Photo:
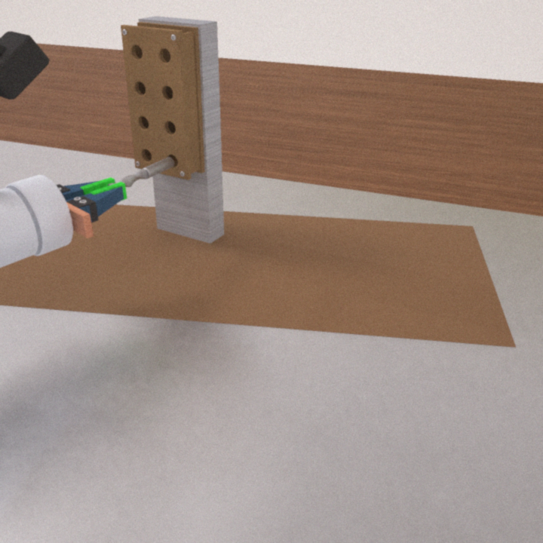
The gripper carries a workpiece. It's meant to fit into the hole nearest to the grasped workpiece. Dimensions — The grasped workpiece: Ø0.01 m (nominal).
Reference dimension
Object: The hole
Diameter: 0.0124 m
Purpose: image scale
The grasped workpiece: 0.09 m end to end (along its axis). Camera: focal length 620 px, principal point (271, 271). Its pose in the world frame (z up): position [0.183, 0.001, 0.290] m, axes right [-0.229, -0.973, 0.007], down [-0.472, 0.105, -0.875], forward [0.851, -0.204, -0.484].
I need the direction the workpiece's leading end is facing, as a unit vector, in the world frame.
[0.78, -0.62, -0.04]

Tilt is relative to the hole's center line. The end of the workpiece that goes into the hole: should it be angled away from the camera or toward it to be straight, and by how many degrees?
Toward the camera, 6°

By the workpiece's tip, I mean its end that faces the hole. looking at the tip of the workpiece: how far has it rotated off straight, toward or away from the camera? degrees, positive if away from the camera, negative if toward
+6°

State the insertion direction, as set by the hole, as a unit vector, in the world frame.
[0.72, -0.69, 0.00]
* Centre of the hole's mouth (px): (172, 161)
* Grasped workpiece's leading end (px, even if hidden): (170, 162)
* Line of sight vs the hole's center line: 43°
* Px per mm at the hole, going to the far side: 0.8
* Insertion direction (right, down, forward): [0.51, -0.41, 0.76]
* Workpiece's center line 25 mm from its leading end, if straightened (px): (153, 169)
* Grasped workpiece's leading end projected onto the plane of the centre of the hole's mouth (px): (172, 161)
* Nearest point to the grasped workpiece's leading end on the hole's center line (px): (170, 162)
